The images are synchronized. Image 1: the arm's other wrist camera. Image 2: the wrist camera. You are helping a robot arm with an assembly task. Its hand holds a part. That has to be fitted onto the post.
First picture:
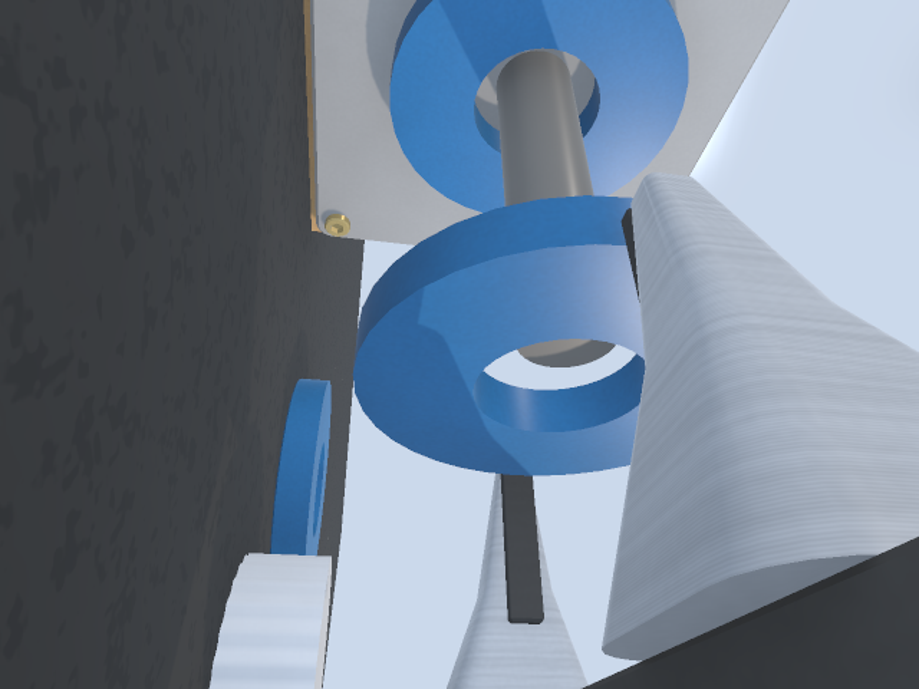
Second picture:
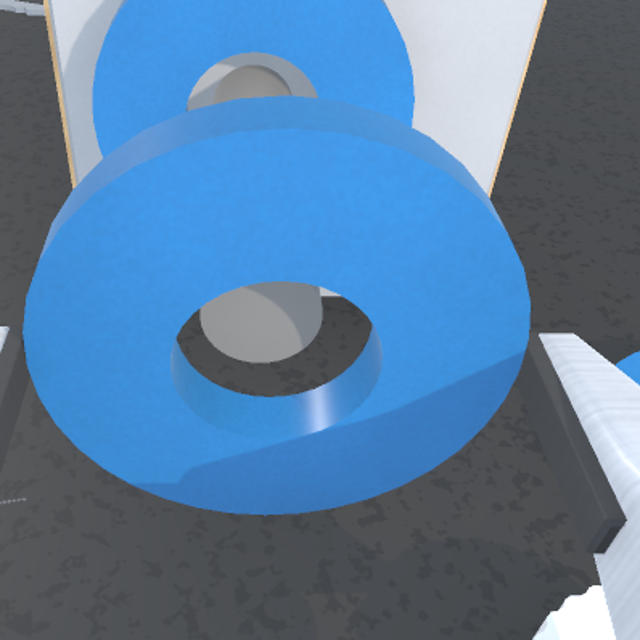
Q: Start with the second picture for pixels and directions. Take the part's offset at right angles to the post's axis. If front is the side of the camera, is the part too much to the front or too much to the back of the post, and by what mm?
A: Too much to the back, 1.3 mm.
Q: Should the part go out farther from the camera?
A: No
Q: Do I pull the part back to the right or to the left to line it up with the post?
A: left
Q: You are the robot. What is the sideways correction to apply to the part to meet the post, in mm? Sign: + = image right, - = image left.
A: -1.4 mm
